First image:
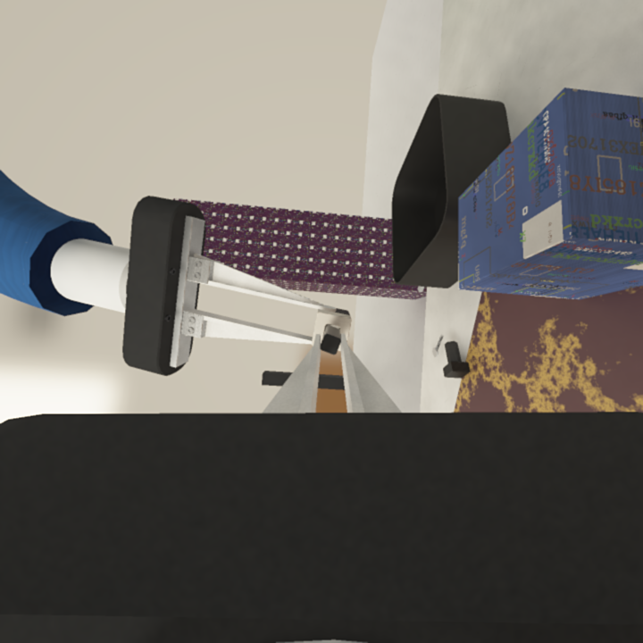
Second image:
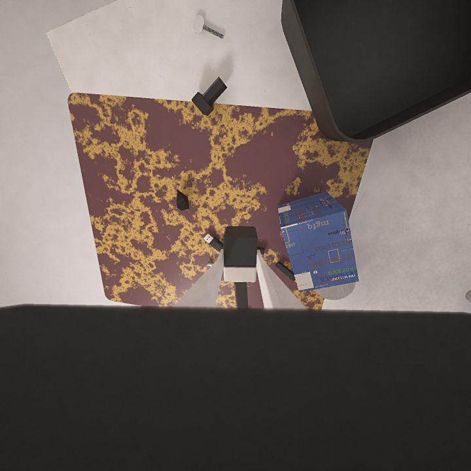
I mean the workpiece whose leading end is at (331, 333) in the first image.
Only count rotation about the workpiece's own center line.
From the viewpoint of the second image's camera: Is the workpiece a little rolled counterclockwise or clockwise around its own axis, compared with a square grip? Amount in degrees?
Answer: 21.7 degrees counterclockwise
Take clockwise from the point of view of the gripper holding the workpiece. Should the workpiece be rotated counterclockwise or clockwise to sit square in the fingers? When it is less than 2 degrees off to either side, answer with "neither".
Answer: counterclockwise
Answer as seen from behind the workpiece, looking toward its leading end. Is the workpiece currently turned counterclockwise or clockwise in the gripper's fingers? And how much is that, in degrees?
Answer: 21.7 degrees clockwise
